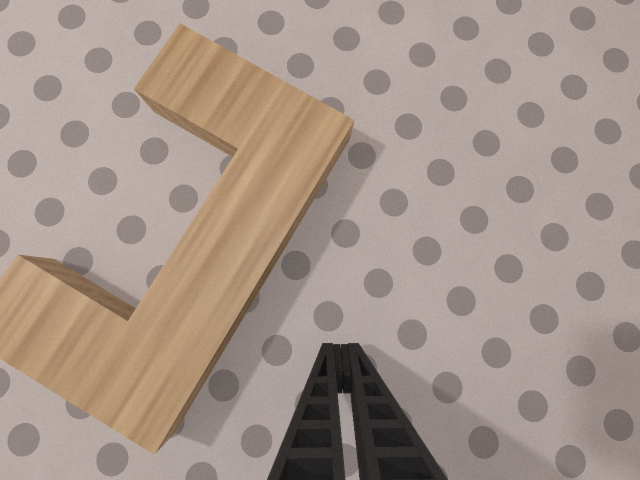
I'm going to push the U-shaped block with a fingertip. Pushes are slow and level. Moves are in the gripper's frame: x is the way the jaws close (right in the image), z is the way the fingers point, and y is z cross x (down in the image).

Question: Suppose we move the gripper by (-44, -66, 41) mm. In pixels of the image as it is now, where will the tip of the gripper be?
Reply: (219, 137)

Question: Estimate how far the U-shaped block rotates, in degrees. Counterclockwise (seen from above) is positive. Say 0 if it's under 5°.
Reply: 31
